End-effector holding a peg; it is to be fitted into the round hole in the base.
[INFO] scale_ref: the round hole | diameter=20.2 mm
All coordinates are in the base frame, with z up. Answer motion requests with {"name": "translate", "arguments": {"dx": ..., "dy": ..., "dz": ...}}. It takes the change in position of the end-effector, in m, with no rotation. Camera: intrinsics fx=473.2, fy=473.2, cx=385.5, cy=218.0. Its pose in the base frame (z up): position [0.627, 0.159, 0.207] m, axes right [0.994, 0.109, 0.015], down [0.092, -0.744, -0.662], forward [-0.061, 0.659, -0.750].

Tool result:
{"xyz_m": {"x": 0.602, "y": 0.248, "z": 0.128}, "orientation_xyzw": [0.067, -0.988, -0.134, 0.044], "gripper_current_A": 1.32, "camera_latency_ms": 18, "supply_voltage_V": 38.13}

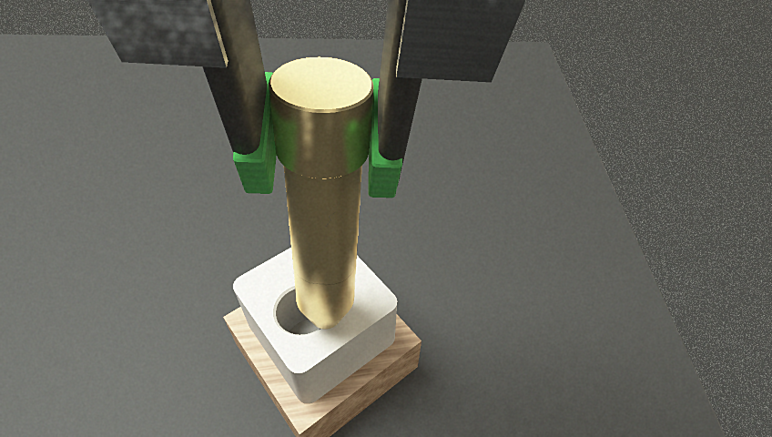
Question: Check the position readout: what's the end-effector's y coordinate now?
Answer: 0.248 m
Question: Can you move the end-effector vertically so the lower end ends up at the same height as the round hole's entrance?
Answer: {"name": "translate", "arguments": {"dx": 0.000, "dy": 0.000, "dz": -0.002}}
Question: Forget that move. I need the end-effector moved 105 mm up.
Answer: {"name": "translate", "arguments": {"dx": 0.000, "dy": 0.000, "dz": 0.105}}
